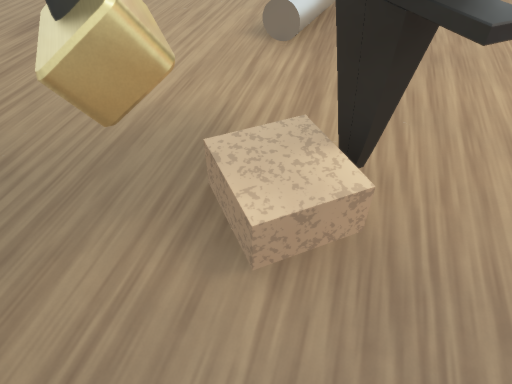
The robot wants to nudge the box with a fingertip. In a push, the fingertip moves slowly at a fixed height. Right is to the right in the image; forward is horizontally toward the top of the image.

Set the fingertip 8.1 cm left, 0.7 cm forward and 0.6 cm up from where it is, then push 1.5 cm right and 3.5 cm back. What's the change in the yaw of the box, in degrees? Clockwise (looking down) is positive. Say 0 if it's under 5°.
-30
